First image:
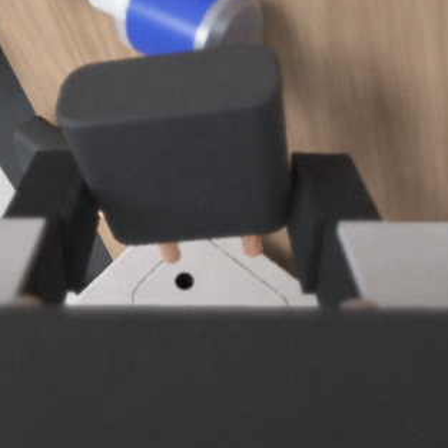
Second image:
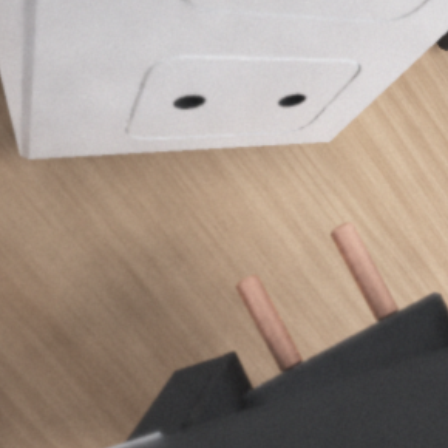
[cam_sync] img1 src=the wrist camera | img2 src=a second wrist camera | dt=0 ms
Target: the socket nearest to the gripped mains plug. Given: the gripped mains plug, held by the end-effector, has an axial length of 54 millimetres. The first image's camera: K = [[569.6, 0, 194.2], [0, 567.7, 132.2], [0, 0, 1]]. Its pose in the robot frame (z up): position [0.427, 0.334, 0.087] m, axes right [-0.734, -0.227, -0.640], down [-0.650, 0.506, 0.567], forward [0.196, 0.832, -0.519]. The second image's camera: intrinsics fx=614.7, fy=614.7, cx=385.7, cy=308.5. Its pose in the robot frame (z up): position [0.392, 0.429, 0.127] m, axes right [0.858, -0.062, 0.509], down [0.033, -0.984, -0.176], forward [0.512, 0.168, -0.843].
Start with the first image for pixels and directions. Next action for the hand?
Tilt the gripped mains plug's rear end 13° right and 2° towards the camera, pivoting on its leading end. Roll it 40° clockwise, as seen from its rear end. Shift the gripped mains plug 1.6 mm right and 0.8 mm away from the camera. Then push it straight in.

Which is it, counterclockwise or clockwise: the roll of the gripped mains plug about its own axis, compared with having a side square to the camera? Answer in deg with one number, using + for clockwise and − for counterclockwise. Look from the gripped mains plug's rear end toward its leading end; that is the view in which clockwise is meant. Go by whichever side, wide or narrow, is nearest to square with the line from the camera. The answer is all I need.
12

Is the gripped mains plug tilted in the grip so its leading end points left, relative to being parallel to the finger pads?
No
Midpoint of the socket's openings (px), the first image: [211, 302]
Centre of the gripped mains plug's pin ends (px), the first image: [212, 254]
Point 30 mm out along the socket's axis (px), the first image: [220, 248]
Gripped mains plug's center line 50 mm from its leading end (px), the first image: [169, 96]
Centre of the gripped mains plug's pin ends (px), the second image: [292, 253]
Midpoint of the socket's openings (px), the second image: [243, 101]
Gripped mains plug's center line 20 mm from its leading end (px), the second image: [347, 355]
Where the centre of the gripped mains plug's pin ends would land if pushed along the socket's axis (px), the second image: [251, 97]
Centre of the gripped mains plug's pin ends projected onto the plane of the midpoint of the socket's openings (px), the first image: [204, 304]

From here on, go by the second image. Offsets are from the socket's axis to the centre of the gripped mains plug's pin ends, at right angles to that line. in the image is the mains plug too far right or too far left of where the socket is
too far right
